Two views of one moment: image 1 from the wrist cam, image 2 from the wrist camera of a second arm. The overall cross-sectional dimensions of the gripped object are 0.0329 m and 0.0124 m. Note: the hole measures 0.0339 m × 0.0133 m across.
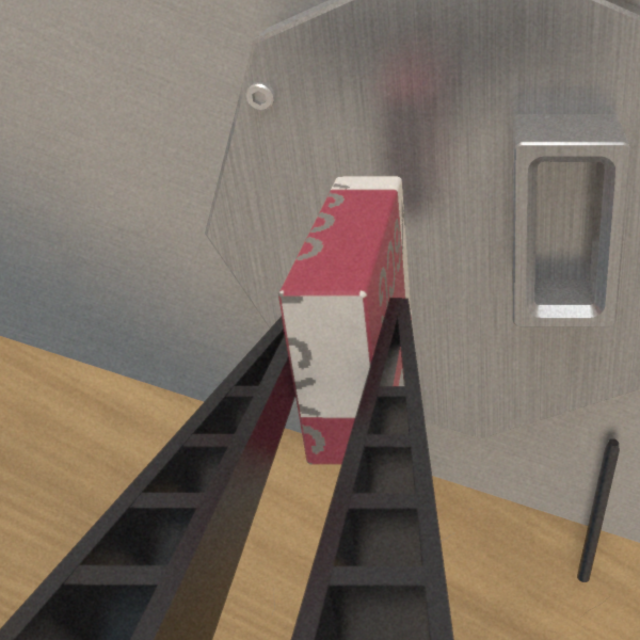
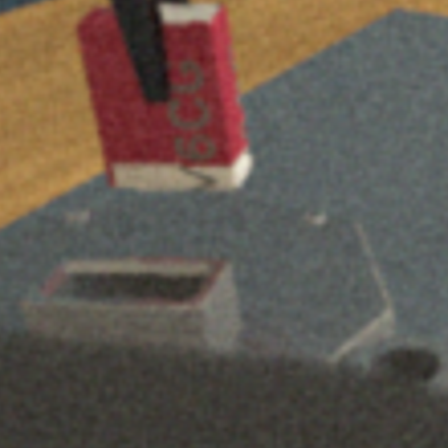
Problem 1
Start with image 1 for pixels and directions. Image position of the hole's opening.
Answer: [568, 241]
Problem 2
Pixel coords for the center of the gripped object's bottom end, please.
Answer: [376, 252]
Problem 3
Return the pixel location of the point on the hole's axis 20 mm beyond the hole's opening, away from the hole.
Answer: [576, 293]
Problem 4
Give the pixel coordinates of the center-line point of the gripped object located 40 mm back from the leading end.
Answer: [334, 382]
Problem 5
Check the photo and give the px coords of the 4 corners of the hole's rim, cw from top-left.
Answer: [537, 165], [606, 165], [595, 310], [534, 310]
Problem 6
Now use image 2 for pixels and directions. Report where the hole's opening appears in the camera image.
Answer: [126, 280]
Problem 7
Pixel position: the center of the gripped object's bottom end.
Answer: [180, 178]
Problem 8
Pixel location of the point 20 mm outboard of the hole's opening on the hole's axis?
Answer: [108, 199]
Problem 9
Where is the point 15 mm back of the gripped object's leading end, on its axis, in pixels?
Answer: [169, 120]
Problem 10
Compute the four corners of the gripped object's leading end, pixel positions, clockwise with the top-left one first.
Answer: [127, 168], [249, 168], [236, 188], [111, 188]
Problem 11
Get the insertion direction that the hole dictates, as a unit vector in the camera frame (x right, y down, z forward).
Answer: [0.10, 0.82, 0.57]
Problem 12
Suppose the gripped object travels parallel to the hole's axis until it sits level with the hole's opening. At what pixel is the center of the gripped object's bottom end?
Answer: [185, 203]
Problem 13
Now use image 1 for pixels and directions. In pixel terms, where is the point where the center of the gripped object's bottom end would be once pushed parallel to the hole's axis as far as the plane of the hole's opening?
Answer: [381, 236]
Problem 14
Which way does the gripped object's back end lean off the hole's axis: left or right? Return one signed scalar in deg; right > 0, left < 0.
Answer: 0.0
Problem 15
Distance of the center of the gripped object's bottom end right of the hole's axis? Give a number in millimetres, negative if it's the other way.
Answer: -38.7
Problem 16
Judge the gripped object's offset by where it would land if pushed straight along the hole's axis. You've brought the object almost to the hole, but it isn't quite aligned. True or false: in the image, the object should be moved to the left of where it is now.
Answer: False
